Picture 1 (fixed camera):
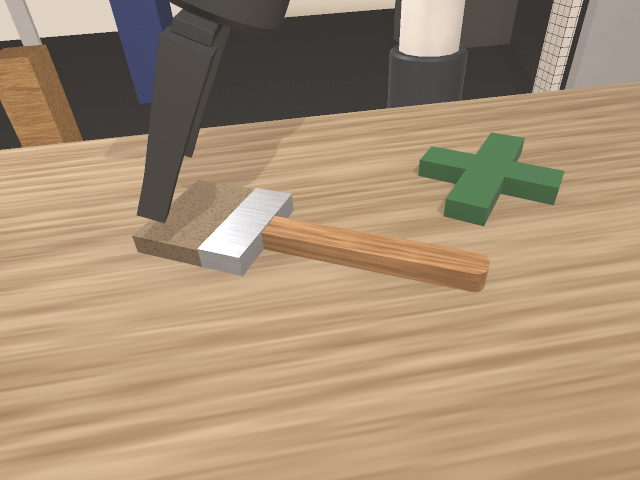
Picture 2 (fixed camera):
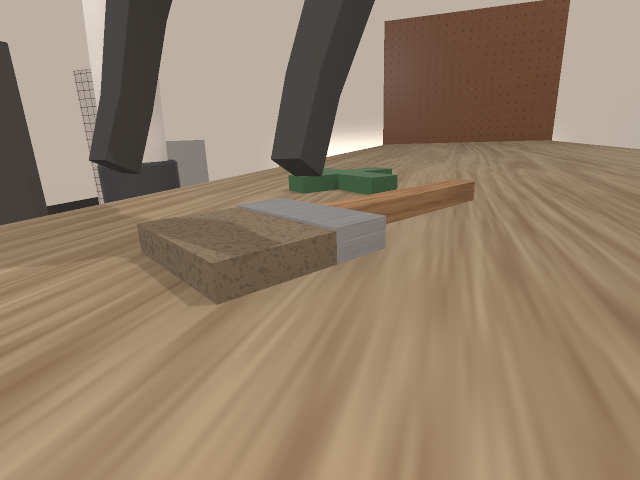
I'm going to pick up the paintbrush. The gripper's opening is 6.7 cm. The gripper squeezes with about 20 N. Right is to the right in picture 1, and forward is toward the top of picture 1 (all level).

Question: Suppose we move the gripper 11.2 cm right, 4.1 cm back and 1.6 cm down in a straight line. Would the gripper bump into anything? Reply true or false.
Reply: false
